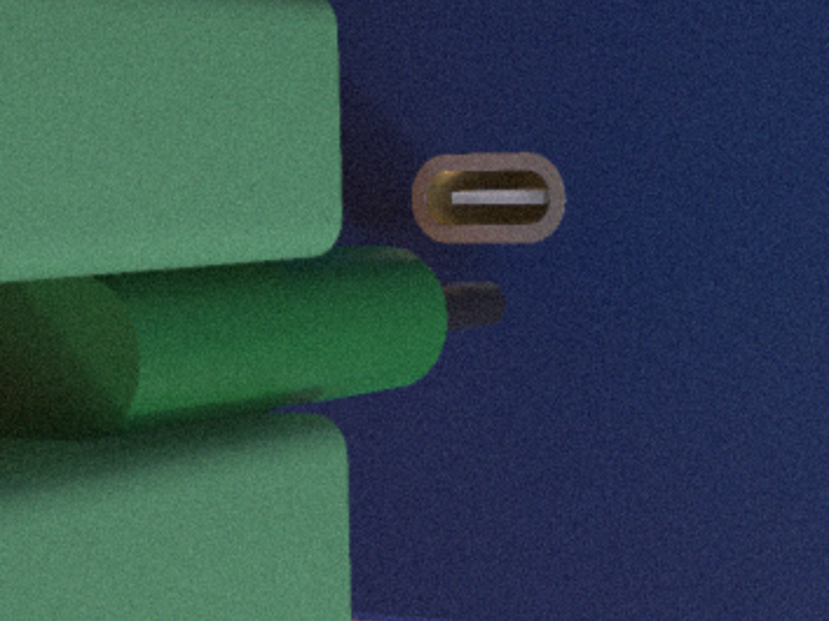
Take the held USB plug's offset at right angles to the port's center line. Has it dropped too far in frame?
Yes

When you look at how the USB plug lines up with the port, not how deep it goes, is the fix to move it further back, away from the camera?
No

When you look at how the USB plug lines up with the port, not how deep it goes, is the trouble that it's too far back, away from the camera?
Yes

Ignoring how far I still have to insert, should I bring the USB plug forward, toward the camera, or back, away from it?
I should bring it forward.
